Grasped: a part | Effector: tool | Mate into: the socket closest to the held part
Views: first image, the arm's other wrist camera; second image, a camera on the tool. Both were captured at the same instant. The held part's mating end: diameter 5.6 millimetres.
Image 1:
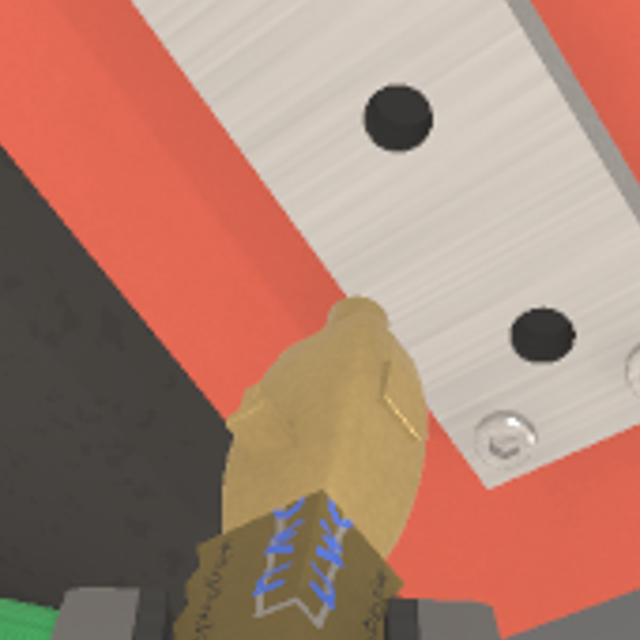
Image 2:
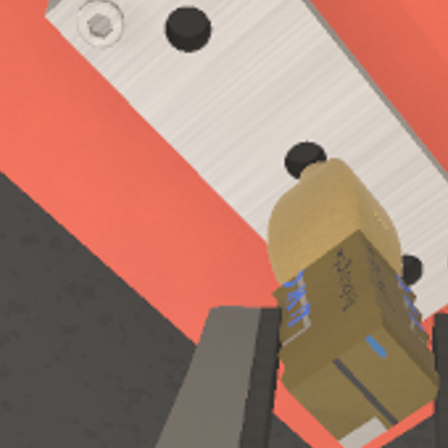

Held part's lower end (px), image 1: (358, 321)
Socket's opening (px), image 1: (397, 119)
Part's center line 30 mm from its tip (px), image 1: (303, 551)
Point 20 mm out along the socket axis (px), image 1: (364, 217)
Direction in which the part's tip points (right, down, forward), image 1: [0.22, -0.75, 0.63]
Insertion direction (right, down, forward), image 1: [0.25, -0.69, 0.68]
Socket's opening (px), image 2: (305, 161)
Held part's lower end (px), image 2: (319, 180)
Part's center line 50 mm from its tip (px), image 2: (365, 390)
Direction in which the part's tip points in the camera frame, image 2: [-0.06, -0.55, 0.83]
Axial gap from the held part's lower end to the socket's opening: 22.7 mm
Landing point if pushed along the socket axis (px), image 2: (302, 110)
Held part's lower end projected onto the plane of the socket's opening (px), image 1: (396, 202)
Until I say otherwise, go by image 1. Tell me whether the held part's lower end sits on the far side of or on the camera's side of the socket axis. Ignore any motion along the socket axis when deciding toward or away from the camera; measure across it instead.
Far side
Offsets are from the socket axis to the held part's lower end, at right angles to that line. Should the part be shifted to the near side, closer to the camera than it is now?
Yes
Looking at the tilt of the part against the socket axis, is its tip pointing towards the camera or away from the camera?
Towards
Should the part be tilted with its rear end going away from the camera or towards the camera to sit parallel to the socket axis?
Towards
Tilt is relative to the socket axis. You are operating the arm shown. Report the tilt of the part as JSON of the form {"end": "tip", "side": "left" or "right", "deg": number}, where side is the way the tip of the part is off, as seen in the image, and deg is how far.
{"end": "tip", "side": "left", "deg": 3}
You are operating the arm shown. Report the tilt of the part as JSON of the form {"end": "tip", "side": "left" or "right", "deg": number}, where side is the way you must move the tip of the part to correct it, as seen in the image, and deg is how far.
{"end": "tip", "side": "right", "deg": 3}
